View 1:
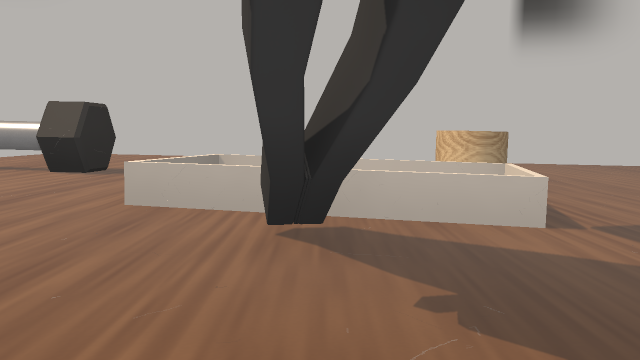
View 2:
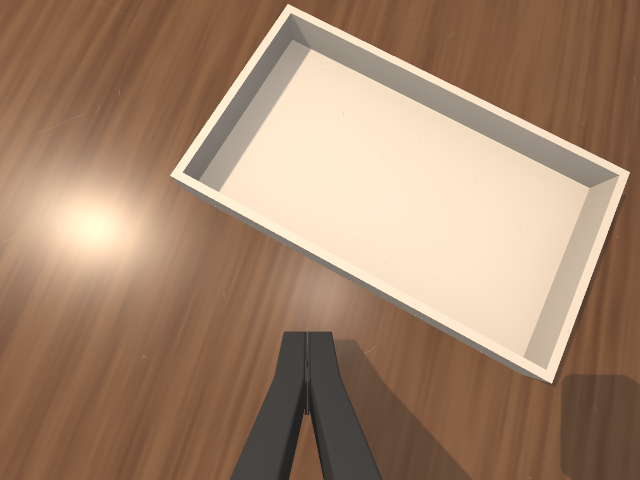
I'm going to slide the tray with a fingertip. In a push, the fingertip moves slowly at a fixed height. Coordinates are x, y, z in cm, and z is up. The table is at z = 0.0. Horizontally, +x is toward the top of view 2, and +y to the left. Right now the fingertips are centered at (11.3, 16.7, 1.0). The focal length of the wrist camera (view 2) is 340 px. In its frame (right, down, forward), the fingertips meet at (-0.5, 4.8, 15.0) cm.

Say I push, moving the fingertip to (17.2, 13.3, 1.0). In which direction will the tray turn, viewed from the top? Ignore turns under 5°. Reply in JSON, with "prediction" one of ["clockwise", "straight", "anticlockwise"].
{"prediction": "straight"}
